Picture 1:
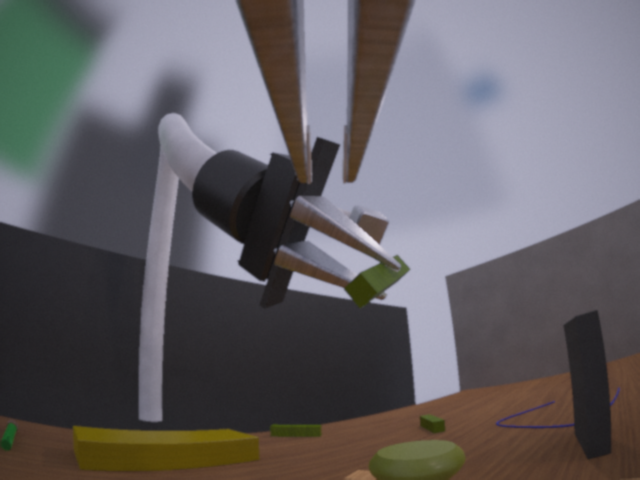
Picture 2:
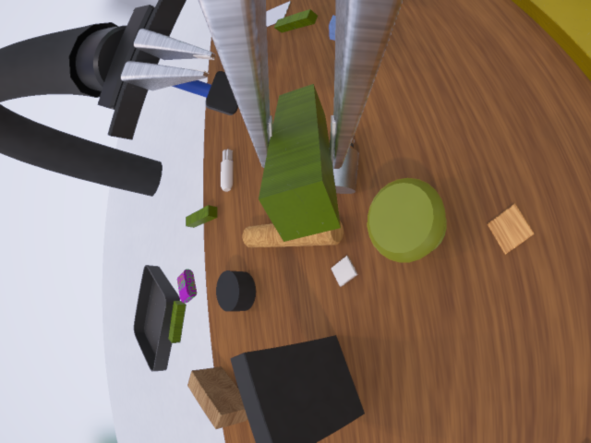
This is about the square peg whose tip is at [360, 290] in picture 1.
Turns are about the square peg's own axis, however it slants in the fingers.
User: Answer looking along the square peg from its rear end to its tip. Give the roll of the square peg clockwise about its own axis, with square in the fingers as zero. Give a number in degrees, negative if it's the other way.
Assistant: -20

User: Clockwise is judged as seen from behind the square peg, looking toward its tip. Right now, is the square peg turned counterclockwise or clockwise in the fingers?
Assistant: counterclockwise
